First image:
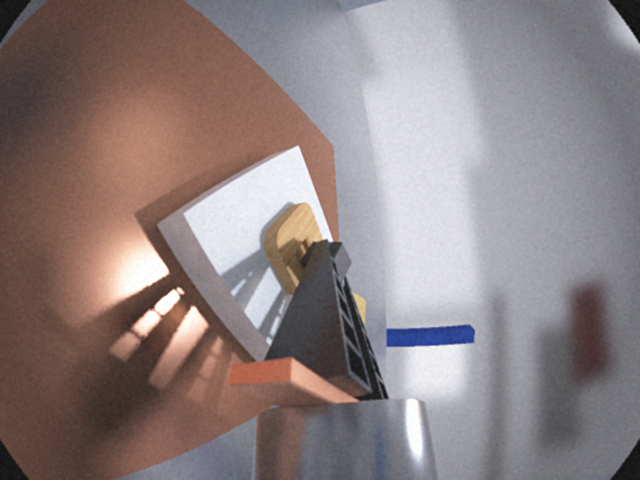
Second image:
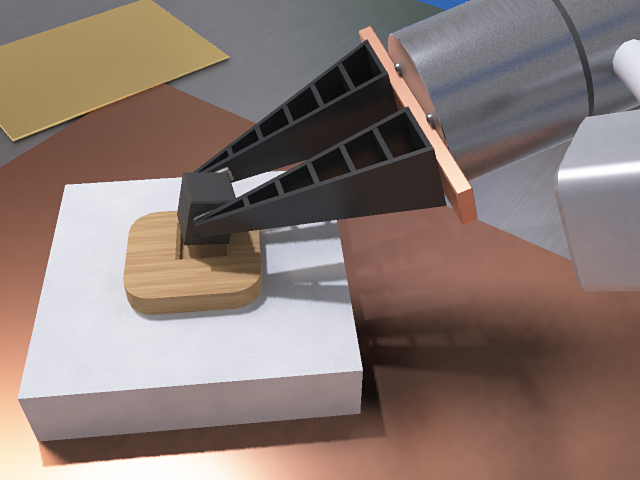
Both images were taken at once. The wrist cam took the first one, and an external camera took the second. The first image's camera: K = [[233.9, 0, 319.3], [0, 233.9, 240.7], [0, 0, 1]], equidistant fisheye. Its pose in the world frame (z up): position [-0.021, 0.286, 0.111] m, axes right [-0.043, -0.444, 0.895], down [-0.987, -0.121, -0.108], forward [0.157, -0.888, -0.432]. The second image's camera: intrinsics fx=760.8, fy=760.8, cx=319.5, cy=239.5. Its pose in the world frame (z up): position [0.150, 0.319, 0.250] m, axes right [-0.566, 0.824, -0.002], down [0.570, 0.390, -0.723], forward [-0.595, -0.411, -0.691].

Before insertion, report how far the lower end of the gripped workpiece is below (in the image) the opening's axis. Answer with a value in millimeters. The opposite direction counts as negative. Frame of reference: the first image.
2.1

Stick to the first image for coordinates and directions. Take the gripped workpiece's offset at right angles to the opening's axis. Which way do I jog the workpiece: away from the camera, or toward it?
toward

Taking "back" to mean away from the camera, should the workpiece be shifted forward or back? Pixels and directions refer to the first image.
forward

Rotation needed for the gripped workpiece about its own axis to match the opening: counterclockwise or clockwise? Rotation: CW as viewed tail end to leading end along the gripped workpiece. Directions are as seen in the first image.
Clockwise

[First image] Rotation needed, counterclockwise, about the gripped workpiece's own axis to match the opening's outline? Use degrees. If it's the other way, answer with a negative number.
-11

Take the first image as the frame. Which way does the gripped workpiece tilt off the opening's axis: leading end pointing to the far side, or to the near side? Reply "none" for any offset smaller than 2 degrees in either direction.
Far side

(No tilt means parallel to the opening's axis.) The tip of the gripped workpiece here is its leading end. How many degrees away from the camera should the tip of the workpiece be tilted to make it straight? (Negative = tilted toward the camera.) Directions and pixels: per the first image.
-11°

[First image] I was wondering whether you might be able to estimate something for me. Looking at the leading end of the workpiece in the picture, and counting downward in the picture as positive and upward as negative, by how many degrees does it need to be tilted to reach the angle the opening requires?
+7°

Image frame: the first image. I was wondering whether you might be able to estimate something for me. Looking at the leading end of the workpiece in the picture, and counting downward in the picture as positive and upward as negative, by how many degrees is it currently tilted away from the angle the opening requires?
-7°

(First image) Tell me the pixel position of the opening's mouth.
[307, 258]

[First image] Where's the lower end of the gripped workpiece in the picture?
[311, 260]

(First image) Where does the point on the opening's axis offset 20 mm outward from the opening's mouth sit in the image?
[335, 255]

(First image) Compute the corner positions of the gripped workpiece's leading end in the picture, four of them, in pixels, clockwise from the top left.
[312, 242], [322, 259], [311, 278], [299, 261]

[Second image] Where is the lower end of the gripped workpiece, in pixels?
[202, 230]

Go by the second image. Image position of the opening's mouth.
[203, 238]

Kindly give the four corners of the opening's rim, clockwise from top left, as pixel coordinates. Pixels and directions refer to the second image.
[180, 224], [226, 221], [226, 253], [179, 256]

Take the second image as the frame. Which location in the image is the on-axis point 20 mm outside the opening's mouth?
[197, 201]

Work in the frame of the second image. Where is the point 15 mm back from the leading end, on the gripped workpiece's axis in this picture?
[207, 202]

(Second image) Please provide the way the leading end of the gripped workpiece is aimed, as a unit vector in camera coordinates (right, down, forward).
[-0.23, 0.72, 0.66]

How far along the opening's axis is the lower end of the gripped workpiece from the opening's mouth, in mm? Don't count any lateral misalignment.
2.4 mm

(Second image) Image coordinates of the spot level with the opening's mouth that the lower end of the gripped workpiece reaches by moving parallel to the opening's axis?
[203, 234]

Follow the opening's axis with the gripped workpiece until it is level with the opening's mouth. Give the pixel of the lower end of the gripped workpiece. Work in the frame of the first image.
[308, 261]
